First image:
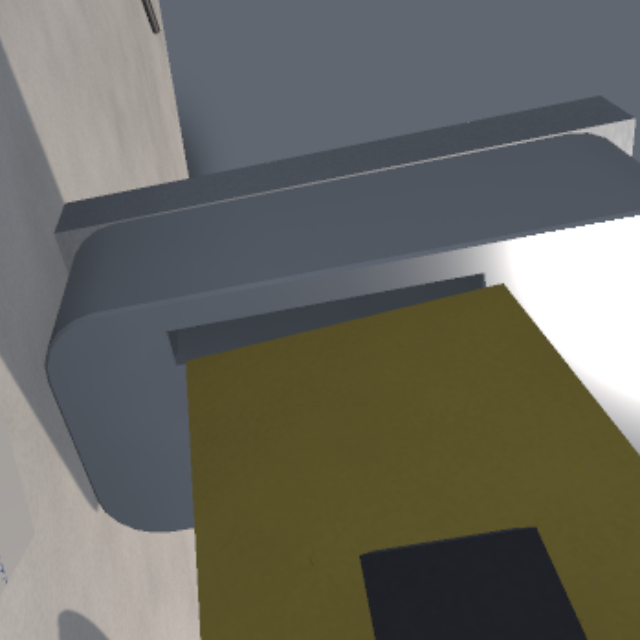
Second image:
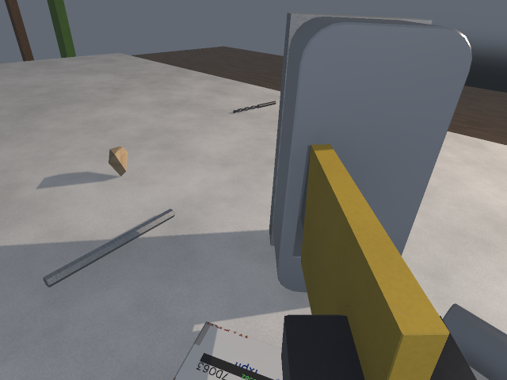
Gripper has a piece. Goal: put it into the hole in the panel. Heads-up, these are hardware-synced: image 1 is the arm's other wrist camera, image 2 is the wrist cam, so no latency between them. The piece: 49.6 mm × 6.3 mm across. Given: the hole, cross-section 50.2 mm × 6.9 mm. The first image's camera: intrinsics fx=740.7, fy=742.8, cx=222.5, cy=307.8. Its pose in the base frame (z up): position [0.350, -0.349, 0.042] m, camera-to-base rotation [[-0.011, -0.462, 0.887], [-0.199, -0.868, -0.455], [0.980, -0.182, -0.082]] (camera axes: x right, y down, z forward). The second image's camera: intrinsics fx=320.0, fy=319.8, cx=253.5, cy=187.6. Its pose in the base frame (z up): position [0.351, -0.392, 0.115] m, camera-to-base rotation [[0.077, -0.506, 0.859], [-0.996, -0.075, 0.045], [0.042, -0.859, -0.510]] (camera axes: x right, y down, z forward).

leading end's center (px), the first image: (345, 338)
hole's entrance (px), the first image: (325, 322)
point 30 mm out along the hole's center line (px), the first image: (359, 454)
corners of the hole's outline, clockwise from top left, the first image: (166, 333), (483, 274), (483, 311), (176, 366)
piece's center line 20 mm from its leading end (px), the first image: (377, 423)
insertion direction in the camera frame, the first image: [-0.03, -0.54, 0.84]
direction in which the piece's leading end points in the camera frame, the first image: [-0.07, -0.53, 0.85]
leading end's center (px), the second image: (313, 208)
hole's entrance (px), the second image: (309, 207)
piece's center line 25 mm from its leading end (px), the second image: (328, 252)
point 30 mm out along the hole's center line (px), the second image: (325, 263)
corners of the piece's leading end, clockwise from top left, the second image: (310, 144), (330, 144), (316, 261), (300, 261)
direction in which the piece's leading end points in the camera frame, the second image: [-0.01, -0.47, 0.88]
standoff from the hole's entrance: 4.2 mm
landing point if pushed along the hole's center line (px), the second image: (312, 202)
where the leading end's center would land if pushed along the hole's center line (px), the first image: (340, 323)

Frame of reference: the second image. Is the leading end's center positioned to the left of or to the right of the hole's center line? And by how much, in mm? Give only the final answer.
right, 1.6 mm

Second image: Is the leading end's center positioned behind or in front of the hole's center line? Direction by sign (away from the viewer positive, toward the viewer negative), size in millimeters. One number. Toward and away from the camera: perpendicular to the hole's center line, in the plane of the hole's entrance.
-2.0

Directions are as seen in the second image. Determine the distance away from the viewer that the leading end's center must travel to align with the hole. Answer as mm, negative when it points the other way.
2.0

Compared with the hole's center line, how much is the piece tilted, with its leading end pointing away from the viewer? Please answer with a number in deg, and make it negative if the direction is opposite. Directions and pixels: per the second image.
3

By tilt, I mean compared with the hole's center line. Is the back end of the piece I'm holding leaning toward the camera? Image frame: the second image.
Yes.

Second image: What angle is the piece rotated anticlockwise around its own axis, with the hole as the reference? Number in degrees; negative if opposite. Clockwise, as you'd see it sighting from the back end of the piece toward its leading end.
2

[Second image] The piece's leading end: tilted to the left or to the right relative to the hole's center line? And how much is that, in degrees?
left, 1 degree

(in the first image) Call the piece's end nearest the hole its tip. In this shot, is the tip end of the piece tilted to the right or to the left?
It's tilted to the left.
